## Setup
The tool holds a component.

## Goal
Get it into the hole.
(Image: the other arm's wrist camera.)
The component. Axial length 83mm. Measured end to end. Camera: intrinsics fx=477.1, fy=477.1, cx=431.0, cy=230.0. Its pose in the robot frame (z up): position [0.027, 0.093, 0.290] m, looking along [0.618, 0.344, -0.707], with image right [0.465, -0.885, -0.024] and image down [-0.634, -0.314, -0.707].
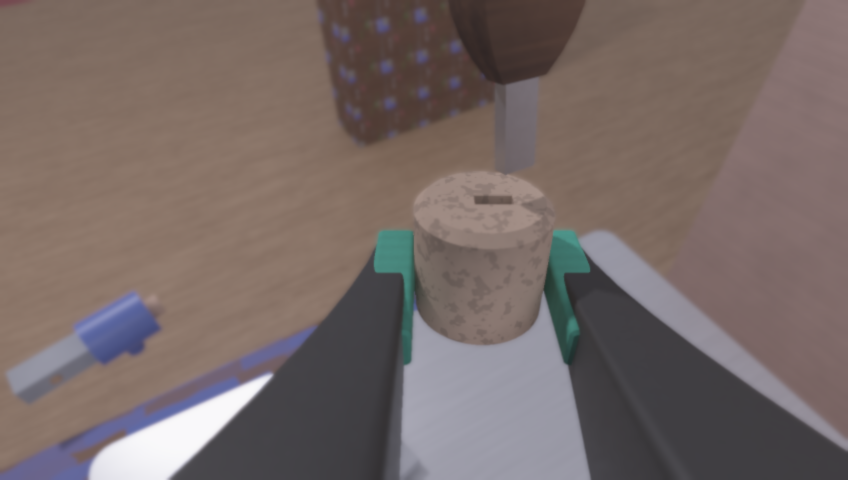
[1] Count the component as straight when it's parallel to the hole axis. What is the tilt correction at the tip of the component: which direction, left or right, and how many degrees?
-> Left, 4.2°

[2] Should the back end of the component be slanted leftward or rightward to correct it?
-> It should be slanted rightward.

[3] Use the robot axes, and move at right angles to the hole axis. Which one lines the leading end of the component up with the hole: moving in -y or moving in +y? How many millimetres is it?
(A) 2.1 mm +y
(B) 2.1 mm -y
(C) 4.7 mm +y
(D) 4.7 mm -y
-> A

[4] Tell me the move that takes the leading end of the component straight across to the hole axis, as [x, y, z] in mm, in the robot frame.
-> [-2.3, 2.1, 0.3]

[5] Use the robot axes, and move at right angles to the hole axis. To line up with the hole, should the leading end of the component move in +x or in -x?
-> -x

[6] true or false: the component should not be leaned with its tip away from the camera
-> false

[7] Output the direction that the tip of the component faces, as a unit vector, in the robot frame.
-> [-0.19, -0.15, -0.97]

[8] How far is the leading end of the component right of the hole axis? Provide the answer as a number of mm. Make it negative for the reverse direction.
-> 2.7

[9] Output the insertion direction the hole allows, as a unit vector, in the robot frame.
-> [-0.18, -0.07, -0.98]

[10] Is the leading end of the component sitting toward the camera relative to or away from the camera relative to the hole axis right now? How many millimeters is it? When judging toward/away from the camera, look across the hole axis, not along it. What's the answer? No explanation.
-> 1.6 mm away

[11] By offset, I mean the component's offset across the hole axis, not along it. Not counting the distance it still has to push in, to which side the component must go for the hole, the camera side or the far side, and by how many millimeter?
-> To the camera side, 1.6 mm.

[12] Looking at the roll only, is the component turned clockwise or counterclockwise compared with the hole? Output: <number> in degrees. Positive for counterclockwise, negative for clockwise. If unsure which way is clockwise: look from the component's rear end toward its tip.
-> 31.5

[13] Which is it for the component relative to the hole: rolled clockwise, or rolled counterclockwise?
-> counterclockwise
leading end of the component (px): (514, 167)
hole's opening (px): (494, 199)
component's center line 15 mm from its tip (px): (517, 69)
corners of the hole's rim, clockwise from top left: (474, 194), (512, 194), (514, 203), (475, 203)
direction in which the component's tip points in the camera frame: [0.07, 0.85, 0.52]
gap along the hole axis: 5.0 mm
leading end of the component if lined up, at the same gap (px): (496, 171)
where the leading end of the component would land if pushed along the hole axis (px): (511, 195)
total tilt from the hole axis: 4.7 deg
